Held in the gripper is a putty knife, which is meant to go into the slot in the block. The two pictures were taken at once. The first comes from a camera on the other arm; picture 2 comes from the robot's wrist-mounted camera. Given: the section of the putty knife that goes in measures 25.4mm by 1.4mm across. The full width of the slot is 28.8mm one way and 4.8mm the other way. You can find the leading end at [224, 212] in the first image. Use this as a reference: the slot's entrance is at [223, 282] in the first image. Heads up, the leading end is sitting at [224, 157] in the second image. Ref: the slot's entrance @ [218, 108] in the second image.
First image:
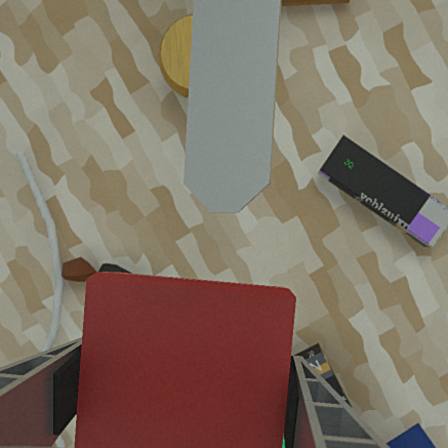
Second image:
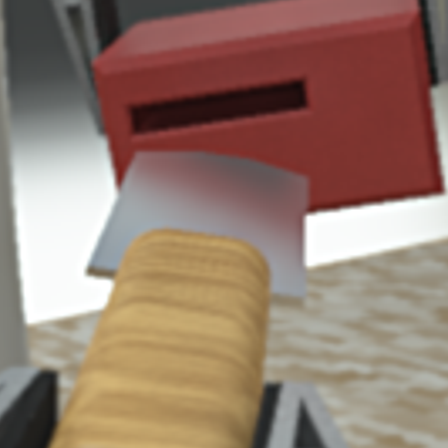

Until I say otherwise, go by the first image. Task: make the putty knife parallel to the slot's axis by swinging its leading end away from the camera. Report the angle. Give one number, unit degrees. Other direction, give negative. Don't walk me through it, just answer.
+2
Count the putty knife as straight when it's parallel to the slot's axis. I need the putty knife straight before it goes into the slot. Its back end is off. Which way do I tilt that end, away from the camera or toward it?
Toward the camera.
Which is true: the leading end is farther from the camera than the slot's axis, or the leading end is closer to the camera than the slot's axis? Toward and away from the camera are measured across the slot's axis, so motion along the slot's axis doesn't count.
Farther
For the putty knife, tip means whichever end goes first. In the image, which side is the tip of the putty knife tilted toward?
Right
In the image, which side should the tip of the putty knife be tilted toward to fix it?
Left
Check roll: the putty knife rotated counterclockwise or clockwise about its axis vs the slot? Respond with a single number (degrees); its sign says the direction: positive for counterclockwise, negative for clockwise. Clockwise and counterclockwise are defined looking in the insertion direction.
-18
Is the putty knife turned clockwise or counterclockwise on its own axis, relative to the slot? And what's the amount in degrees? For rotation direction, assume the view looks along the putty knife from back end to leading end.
18° clockwise
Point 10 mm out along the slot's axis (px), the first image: [227, 245]
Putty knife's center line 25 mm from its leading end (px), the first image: [229, 122]
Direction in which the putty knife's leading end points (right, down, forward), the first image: [-0.06, 1.00, 0.02]
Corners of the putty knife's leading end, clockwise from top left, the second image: [198, 151], [251, 159], [250, 163], [197, 155]
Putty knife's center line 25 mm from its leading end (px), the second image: [215, 196]
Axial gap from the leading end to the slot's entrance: 19.3 mm
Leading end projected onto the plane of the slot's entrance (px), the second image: [234, 135]
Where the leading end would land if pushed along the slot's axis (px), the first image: [218, 281]
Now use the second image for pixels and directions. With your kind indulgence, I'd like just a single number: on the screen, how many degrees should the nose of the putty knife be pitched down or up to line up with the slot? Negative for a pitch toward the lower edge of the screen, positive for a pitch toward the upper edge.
-2°
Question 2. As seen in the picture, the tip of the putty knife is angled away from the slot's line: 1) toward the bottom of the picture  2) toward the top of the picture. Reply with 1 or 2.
2
